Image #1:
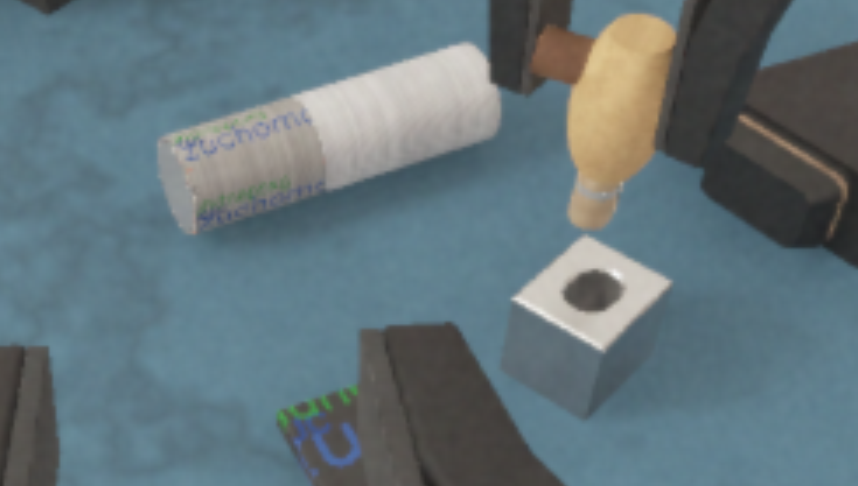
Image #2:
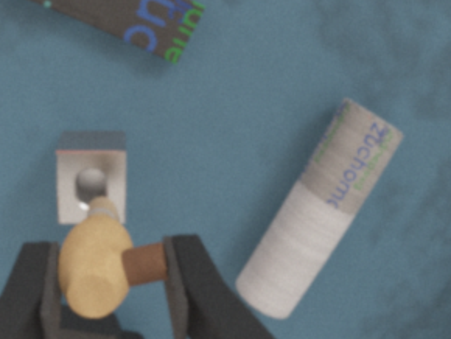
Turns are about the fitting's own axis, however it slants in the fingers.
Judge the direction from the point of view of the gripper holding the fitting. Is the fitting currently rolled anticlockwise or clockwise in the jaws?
anticlockwise
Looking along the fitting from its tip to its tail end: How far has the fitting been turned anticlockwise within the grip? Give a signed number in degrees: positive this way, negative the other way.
-13
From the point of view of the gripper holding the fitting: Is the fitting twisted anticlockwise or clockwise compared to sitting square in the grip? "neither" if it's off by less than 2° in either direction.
anticlockwise
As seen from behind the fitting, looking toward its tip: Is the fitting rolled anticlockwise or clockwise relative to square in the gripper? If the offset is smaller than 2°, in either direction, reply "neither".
anticlockwise
